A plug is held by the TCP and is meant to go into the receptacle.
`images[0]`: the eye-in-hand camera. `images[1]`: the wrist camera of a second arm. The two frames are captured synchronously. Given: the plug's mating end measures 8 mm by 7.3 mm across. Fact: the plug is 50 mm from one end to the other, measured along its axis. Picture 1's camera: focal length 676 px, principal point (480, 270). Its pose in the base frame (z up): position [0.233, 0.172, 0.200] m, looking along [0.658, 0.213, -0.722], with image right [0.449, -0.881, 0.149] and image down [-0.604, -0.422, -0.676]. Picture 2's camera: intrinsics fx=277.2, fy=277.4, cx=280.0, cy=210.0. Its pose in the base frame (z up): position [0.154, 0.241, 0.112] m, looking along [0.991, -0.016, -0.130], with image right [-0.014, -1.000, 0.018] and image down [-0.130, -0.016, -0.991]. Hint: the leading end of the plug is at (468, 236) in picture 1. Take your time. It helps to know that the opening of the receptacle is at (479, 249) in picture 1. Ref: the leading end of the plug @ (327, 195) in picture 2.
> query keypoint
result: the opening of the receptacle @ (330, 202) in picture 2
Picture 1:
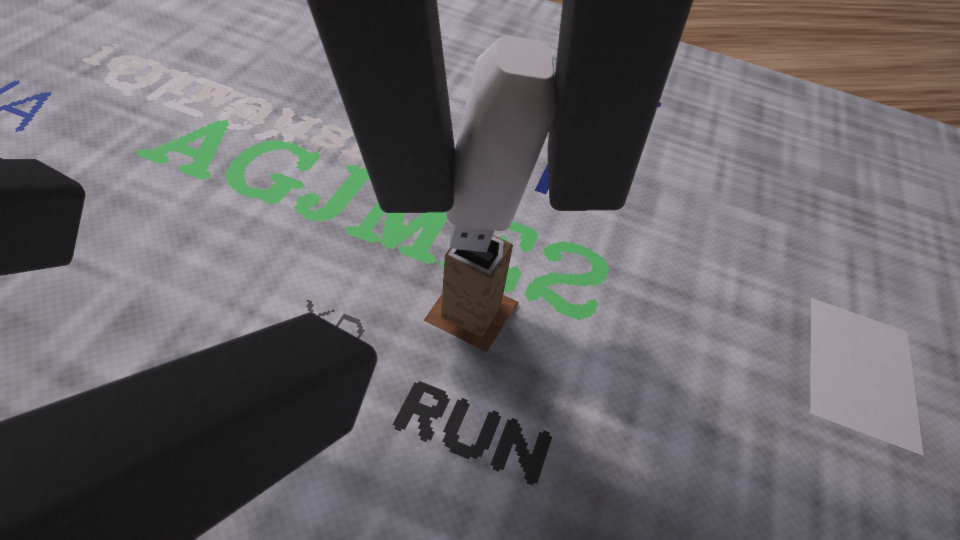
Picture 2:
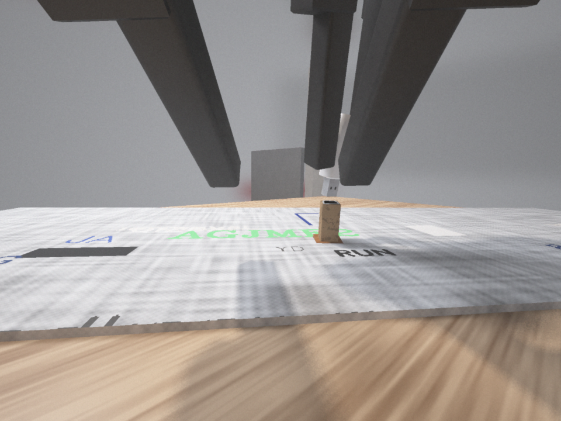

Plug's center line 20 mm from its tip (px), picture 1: (486, 178)
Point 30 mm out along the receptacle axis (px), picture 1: (492, 152)
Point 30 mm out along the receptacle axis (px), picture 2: (333, 155)
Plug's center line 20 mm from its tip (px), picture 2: (334, 164)
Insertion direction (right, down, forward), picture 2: [-0.02, 0.96, 0.27]
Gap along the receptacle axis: 5.0 mm
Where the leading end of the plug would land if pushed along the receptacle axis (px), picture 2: (327, 202)
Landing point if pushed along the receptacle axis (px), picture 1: (466, 250)
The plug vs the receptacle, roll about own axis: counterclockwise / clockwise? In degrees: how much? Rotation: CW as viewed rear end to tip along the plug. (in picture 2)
28 deg counterclockwise
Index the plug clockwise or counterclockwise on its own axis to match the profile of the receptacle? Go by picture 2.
Clockwise
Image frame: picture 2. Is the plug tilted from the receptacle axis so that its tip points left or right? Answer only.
Left
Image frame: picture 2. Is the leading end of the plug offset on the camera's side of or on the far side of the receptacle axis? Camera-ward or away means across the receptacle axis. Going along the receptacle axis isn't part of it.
Camera's side
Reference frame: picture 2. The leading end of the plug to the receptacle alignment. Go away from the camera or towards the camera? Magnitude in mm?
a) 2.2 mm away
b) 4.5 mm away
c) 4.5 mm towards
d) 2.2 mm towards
a
